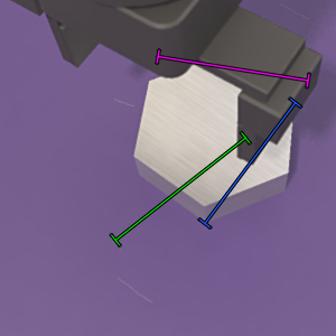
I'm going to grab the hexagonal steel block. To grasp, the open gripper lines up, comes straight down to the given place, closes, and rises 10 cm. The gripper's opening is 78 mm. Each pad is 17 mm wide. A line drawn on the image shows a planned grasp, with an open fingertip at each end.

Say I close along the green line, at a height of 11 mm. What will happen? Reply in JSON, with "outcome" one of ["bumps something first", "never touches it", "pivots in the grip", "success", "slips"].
{"outcome": "bumps something first"}
